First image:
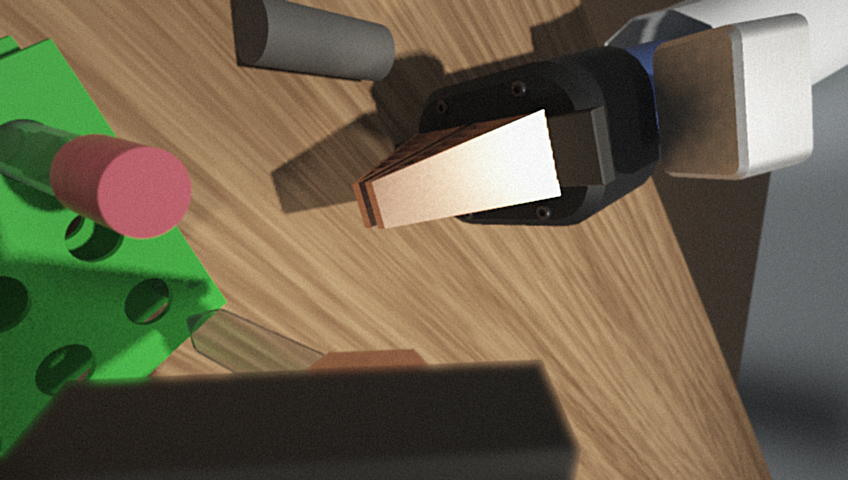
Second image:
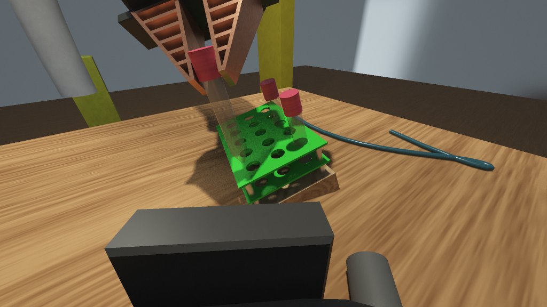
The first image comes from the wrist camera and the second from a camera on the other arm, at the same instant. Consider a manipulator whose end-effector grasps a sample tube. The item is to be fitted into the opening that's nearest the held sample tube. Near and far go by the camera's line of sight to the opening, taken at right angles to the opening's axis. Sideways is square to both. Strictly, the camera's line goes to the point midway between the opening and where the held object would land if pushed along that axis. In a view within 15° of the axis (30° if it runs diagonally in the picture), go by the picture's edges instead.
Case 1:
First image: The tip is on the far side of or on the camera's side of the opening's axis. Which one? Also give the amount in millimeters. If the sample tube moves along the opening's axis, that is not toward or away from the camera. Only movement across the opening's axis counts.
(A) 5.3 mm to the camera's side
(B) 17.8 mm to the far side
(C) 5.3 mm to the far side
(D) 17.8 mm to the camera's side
C
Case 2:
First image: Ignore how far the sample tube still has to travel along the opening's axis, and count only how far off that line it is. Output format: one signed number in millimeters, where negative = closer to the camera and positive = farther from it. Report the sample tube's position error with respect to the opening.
5.3
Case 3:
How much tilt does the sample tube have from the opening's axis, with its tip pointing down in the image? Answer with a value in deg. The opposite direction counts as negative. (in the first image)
0.9
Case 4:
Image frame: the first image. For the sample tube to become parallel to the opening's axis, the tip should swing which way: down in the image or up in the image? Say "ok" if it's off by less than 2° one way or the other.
ok
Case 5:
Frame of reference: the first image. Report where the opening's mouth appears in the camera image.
(149, 301)
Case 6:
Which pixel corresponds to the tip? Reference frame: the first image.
(191, 320)
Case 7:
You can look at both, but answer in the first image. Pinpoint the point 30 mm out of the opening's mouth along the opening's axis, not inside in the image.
(237, 349)
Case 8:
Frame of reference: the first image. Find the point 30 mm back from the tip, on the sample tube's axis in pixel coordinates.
(278, 364)
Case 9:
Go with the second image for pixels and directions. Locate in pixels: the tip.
(243, 161)
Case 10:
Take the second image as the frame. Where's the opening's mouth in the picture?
(253, 165)
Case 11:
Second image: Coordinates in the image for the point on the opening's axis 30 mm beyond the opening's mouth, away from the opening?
(236, 130)
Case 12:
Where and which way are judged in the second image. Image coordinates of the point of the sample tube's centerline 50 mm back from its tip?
(214, 86)
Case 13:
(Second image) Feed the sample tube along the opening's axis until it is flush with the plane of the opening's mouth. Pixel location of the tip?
(247, 170)
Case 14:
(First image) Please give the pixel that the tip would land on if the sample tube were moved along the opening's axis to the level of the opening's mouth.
(169, 308)
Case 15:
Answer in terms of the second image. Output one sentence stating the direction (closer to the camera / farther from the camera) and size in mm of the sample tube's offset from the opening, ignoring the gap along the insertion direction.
The sample tube is 2.3 mm closer to the camera.
